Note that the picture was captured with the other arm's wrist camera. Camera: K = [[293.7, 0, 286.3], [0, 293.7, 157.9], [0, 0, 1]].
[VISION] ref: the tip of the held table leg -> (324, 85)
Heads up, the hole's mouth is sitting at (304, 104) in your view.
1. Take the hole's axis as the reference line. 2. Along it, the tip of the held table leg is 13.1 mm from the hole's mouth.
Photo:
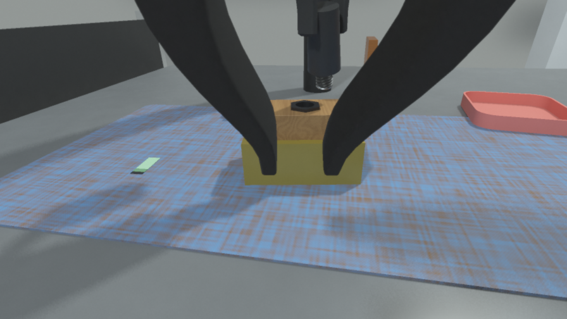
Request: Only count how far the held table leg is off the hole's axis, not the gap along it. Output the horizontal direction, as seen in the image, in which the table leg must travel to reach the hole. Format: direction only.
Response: left
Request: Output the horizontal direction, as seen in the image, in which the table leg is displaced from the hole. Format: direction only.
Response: right
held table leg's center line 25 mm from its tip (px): (323, 60)
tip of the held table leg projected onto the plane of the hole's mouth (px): (323, 99)
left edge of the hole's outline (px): (295, 104)
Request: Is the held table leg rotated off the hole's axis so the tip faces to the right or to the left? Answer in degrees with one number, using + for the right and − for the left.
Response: 4
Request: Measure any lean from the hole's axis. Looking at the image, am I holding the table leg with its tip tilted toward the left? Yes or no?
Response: No
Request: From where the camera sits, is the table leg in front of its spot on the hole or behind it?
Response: behind
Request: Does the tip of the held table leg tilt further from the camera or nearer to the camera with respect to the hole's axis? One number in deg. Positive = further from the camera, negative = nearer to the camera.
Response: 17
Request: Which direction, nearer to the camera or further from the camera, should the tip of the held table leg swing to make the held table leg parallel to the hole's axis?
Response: nearer
